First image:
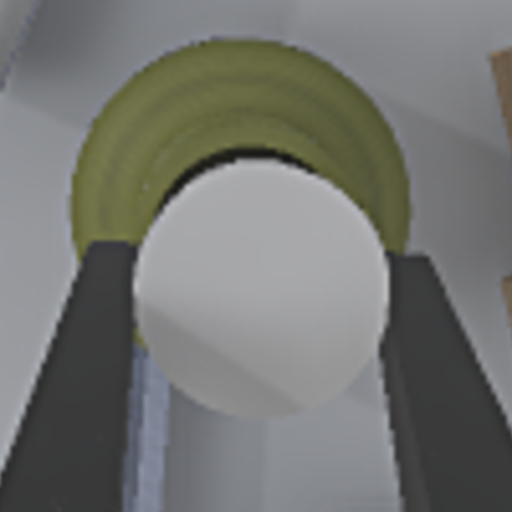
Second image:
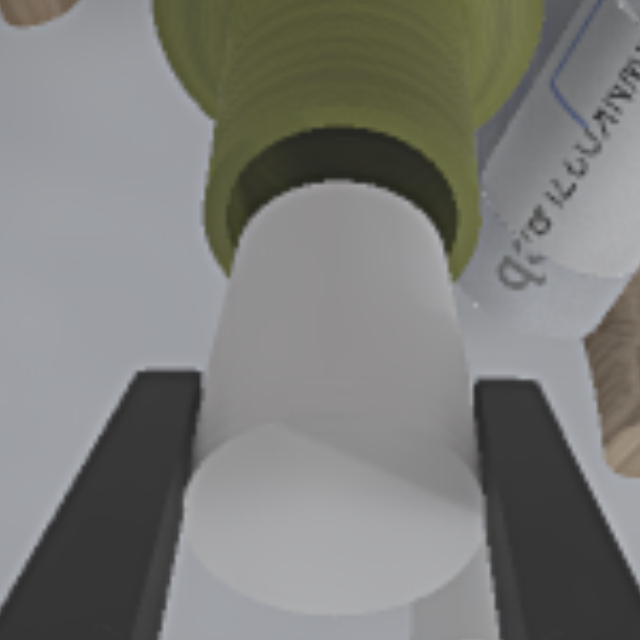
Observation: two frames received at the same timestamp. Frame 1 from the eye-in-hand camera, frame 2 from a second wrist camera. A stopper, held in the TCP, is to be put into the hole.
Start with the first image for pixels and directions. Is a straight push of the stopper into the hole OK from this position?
Yes. It's lined up and straight, so slide it straight in.
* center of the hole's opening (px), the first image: x=249, y=245
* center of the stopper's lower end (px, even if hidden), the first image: x=251, y=252
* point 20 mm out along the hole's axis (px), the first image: x=255, y=265
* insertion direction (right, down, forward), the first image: [-0.01, -0.12, 0.99]
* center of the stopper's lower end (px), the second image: x=341, y=266
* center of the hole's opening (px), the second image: x=342, y=222
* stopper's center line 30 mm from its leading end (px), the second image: x=335, y=479
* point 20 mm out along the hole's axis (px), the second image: x=339, y=347
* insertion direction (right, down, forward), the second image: [-0.03, -0.65, 0.76]
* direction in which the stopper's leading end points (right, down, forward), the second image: [-0.03, -0.65, 0.76]
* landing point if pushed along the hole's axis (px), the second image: x=342, y=222
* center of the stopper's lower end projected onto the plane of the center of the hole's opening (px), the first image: x=249, y=245
